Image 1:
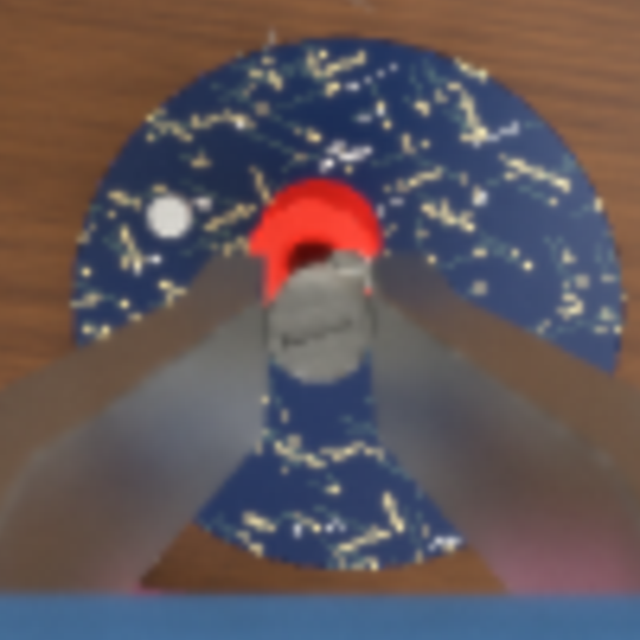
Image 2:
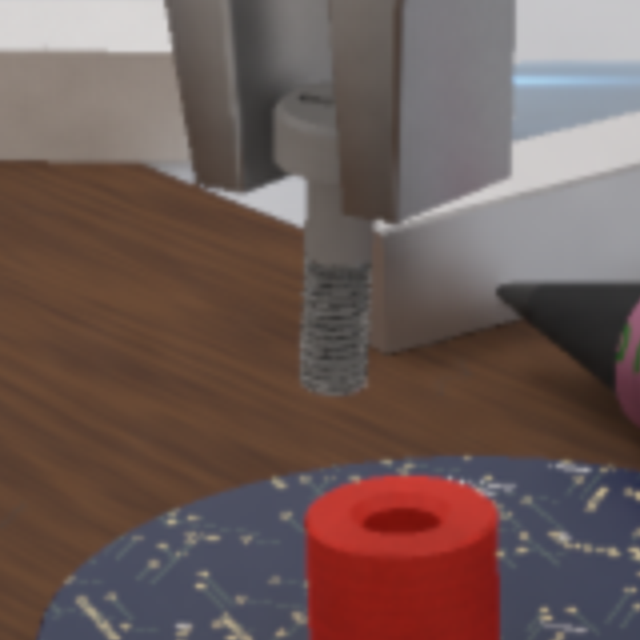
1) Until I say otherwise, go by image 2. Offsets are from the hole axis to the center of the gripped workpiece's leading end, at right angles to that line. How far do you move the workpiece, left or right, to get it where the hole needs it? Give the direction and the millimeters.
5.5 mm right
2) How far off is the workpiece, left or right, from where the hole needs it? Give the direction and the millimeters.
5.5 mm left
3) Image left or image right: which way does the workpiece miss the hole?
Image left
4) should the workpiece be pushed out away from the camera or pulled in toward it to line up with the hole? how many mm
pulled in toward the camera, 1.8 mm
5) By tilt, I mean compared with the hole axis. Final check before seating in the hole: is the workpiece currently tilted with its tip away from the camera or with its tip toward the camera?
It is tilted with its tip 4° away from the camera.
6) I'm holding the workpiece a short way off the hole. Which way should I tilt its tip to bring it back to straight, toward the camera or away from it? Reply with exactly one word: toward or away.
toward
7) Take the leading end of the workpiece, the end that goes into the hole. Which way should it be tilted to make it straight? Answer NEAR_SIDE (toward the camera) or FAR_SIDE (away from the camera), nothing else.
NEAR_SIDE
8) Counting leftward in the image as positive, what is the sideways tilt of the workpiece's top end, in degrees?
-4°
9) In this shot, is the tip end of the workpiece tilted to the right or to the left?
It's tilted to the left.
